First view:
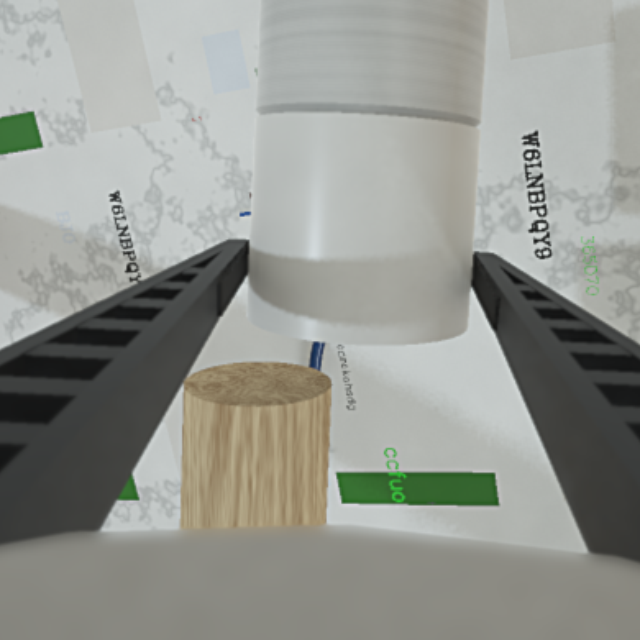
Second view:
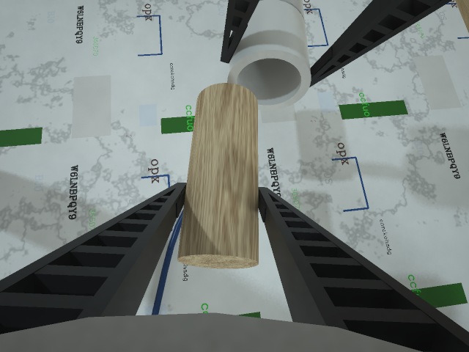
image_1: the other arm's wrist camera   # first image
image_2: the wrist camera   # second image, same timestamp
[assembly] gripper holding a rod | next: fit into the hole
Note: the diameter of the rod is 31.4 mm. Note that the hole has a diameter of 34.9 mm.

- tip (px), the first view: (259, 381)
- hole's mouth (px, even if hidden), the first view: (357, 317)
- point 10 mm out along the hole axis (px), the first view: (355, 365)
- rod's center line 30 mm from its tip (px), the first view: (254, 516)
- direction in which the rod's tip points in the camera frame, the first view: [0.04, -1.00, -0.06]
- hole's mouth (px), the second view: (268, 84)
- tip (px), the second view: (227, 105)
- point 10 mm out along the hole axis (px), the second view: (268, 98)
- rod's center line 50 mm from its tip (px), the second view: (222, 195)
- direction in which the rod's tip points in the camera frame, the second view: [0.04, -0.88, 0.47]
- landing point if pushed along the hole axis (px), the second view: (228, 81)
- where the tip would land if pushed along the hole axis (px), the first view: (262, 306)
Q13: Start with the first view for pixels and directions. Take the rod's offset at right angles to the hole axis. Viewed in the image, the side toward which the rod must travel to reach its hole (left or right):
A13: Right
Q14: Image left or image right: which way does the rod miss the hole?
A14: Image left
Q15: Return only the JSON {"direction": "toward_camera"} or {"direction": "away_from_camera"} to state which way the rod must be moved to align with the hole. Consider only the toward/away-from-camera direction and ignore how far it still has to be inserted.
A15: {"direction": "toward_camera"}
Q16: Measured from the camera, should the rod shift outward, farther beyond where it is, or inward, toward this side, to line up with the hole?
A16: Inward
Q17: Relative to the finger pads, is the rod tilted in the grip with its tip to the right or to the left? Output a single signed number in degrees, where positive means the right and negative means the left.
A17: 0
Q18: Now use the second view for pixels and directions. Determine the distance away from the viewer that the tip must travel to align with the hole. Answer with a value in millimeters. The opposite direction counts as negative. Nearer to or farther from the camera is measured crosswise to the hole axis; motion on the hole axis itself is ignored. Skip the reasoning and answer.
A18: +1.5
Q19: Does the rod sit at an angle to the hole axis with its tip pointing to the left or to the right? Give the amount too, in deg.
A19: left, 1°
